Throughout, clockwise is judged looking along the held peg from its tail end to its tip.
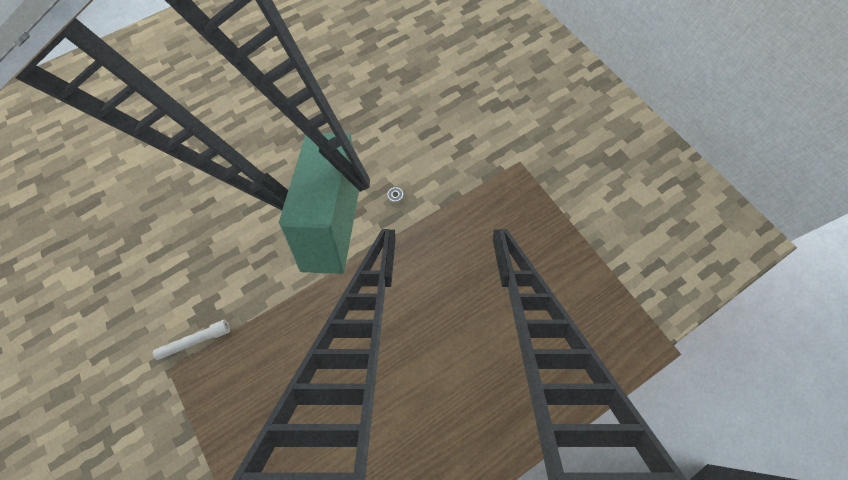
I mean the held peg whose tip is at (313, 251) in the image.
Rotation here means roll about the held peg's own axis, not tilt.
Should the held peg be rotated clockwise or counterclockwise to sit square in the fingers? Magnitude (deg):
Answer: Clockwise, 32°
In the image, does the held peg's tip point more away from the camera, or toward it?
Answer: Toward
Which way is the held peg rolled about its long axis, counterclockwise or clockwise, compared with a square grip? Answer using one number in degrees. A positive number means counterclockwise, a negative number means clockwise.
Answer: 32
